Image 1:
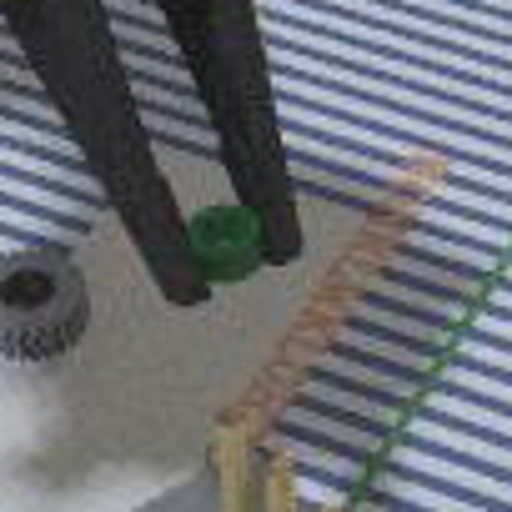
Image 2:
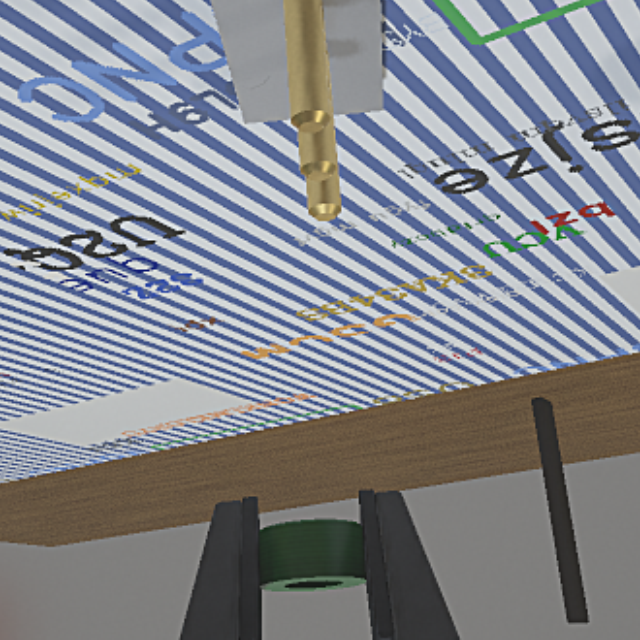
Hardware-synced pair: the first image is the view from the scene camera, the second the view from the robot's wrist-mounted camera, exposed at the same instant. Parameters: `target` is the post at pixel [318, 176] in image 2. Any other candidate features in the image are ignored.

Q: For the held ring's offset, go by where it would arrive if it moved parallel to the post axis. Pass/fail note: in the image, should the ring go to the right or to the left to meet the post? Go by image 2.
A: To the right

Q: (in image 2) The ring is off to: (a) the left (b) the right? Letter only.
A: a

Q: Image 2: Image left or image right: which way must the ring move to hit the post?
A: Image right

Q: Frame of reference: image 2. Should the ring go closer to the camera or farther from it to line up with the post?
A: Farther
